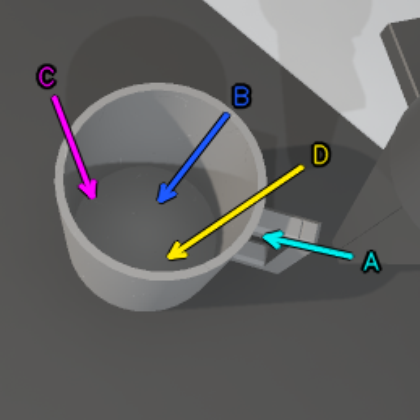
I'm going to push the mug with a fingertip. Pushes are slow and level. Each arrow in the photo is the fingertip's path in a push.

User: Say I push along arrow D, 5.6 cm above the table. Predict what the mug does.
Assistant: It slides, and turns clockwise by about 20° (seen from above).
